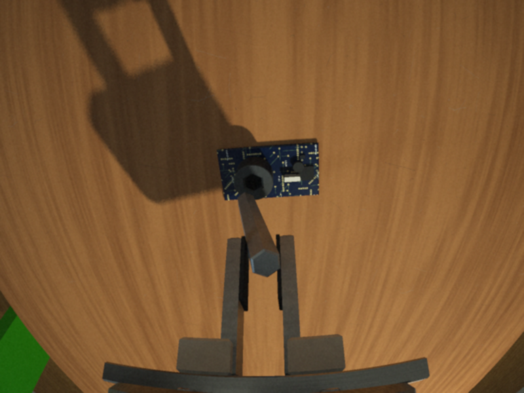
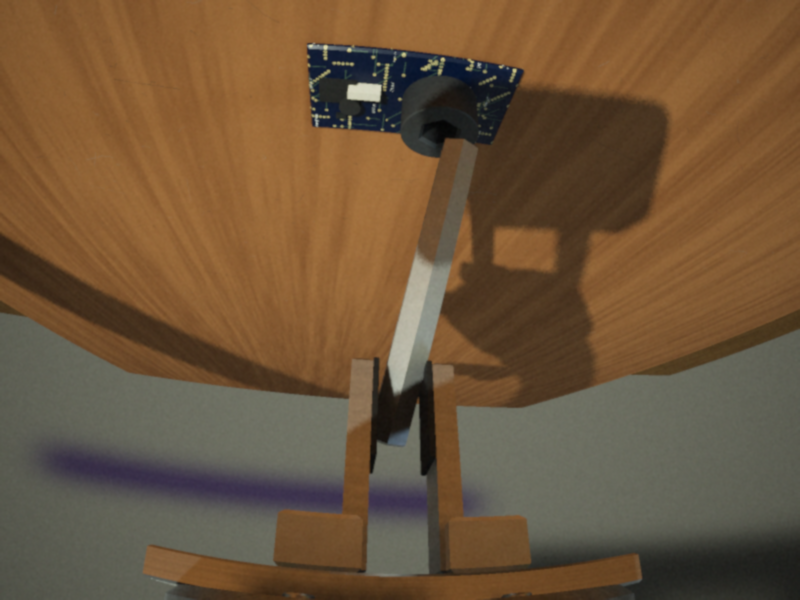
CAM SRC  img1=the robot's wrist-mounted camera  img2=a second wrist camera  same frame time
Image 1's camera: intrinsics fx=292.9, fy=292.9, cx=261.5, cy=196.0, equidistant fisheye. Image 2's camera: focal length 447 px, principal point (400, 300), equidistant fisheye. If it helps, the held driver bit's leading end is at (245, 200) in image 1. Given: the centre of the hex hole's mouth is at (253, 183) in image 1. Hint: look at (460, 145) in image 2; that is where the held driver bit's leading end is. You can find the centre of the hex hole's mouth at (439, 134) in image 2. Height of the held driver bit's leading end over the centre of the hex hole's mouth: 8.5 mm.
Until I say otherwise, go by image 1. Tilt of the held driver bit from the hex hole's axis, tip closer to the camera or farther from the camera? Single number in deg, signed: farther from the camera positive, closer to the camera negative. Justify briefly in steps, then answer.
Tip at (245, 200)
50 mm back along its center line: (256, 233)
If it were straight, that would be at (235, 262)
The difference has a component of 27.2 px closer to the camera
At about 2.01 px/mm, that's 27.2 / 2.01 = 13.5 mm
Its tail end leans asin(13.5 / 50) = 16° that way, so its tip points farther from the camera
Final answer: 16
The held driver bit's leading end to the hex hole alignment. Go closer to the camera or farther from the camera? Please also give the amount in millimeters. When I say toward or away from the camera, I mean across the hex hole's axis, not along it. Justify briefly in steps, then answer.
Image 1: tip at (245, 200), hex hole at (253, 183)
Image 2: tip at (460, 145), hex hole at (439, 134)
Let g be the gap along the axis, d the offset away from image 1's camera, and s the offset to the right in image 1
s ≈ -2.6 mm
In image 1 it looks 10.0 mm out along the axis: 0.44 g + 0.9 d + 0.02 s = 10.0
In image 2 it looks 2.9 mm out along the axis: 0.75 g - 0.6 d - 0.28 s = 2.9
Solving: g = 8.5 mm, d = 7.0 mm
Final answer: Closer, 7.0 mm
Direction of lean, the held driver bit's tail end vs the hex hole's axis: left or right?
Right
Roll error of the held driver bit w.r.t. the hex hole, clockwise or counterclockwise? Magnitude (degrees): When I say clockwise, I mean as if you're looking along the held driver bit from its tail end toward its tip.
0 degrees
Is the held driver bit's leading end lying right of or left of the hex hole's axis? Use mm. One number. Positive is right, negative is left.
-2.6
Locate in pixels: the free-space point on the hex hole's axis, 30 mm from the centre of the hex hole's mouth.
(249, 211)
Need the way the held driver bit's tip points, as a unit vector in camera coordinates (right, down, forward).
[-0.13, -0.24, 0.96]
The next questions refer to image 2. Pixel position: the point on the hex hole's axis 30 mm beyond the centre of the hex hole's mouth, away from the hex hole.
(440, 227)
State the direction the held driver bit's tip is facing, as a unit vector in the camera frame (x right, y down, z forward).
[0.25, -0.96, 0.13]
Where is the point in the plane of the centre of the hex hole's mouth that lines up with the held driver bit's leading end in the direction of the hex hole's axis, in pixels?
(459, 122)
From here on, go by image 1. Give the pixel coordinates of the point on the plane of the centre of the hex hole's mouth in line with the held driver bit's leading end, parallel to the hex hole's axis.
(246, 193)
